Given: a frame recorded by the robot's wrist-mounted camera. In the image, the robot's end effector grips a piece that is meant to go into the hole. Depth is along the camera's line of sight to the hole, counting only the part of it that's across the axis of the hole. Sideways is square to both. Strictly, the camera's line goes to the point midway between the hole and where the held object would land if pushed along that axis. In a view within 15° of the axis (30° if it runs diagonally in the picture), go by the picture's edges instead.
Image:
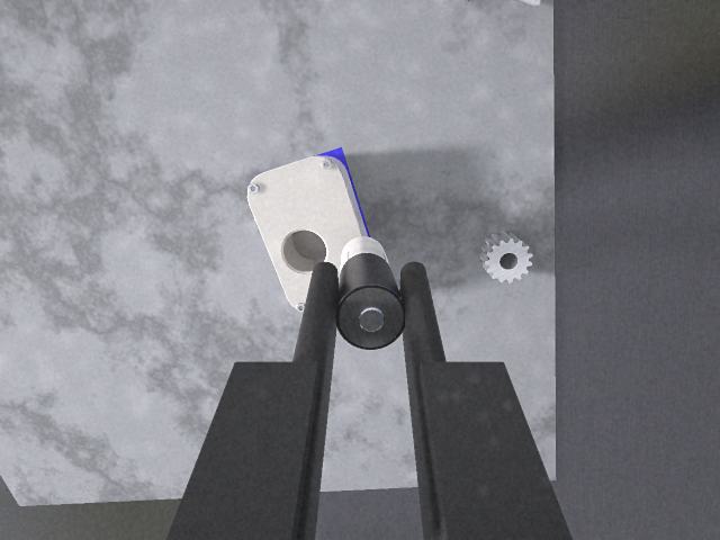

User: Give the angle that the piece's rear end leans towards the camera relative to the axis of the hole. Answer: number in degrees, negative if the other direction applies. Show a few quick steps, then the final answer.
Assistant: Tip at (363, 257)
50 mm back along its center line: (368, 294)
If it were straight, that would be at (361, 296)
The difference has a component of 4.1 px closer to the camera
At about 2.72 px/mm, that's 4.1 / 2.72 = 1.5 mm
Its rear end leans asin(1.5 / 50) = 2° that way, so its tip points farther from the camera
=> 2

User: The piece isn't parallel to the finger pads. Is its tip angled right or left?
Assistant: left

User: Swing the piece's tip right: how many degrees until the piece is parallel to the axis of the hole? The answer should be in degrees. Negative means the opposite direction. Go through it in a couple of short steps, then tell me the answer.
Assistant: Tip at (363, 257)
50 mm back along its center line: (368, 294)
If it were straight, that would be at (361, 296)
The difference has a component of 5.9 px right
At about 2.87 px/mm, that's 5.9 / 2.87 = 2.1 mm
Its rear end leans asin(2.1 / 50) = 2° that way, so its tip points left
=> 2

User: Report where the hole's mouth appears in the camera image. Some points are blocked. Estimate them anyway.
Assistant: (304, 251)

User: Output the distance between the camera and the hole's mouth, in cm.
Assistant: 18.2 cm

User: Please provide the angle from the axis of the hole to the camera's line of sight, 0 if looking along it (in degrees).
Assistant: 18

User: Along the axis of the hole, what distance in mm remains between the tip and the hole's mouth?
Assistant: 7.2 mm

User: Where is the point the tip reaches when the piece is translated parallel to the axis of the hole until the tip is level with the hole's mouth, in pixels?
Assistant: (363, 253)
